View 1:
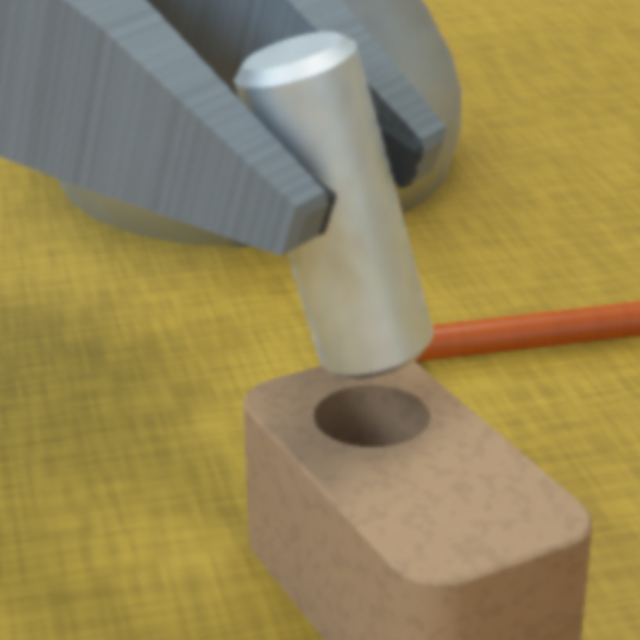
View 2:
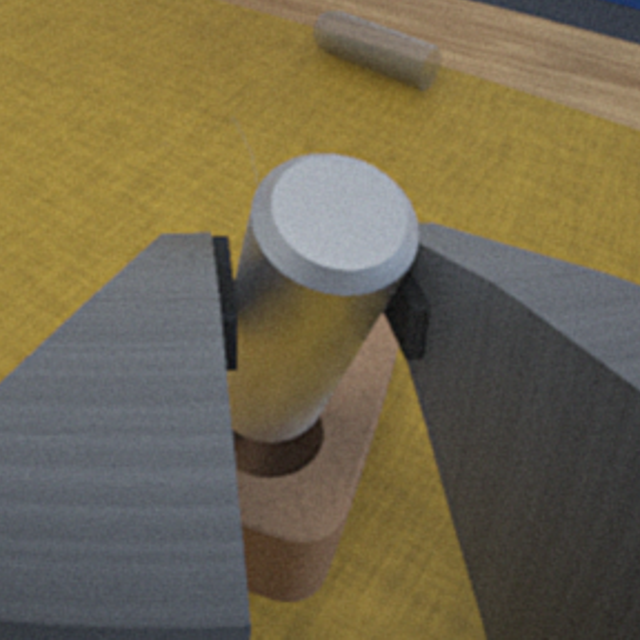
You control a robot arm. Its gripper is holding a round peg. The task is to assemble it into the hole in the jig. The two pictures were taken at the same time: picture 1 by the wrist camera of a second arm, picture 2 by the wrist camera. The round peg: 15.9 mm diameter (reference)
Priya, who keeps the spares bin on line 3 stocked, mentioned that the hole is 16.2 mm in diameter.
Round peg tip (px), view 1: (379, 355)
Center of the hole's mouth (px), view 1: (371, 415)
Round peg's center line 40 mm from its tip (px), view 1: (299, 77)
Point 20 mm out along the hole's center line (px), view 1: (372, 287)
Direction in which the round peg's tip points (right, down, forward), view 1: [0.28, 0.86, 0.41]
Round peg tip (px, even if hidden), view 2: (266, 391)
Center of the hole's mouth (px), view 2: (269, 431)
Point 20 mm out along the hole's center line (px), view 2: (276, 346)
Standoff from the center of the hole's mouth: 9.4 mm
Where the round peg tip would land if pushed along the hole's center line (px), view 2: (263, 428)
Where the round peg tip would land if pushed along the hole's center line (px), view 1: (378, 414)
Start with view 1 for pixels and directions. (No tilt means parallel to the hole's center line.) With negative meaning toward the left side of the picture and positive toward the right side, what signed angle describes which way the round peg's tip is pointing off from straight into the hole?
+15°
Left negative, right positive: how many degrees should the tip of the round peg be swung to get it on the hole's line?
-15°
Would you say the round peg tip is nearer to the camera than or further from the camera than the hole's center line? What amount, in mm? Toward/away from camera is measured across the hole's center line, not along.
Further, 0.3 mm
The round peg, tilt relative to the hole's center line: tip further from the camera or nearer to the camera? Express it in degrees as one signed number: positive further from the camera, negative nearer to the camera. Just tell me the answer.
-4
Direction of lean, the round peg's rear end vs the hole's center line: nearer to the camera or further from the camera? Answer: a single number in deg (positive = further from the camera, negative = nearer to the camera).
4
